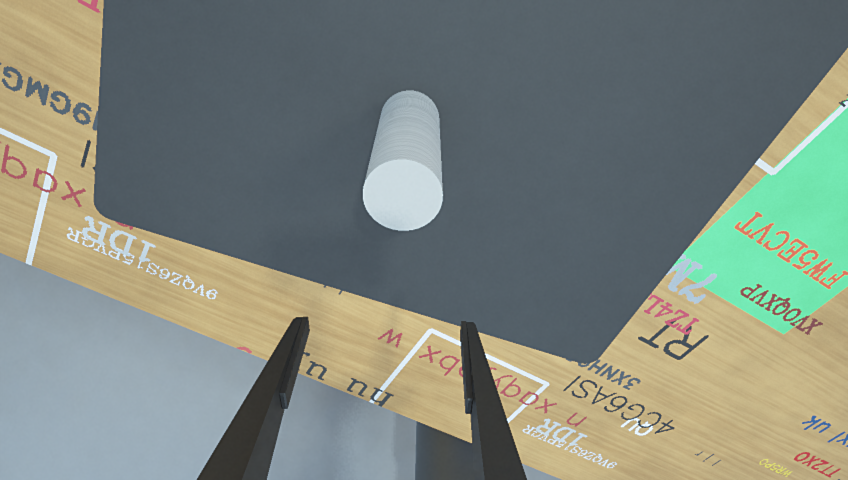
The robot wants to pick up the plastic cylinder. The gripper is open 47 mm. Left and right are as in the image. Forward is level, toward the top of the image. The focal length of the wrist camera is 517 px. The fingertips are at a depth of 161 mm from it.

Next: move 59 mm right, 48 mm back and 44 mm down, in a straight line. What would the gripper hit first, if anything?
Nothing

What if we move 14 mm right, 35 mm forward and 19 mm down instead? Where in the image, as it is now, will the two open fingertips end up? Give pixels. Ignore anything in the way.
(352, 194) and (505, 199)

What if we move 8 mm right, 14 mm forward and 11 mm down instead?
(337, 265) and (486, 270)
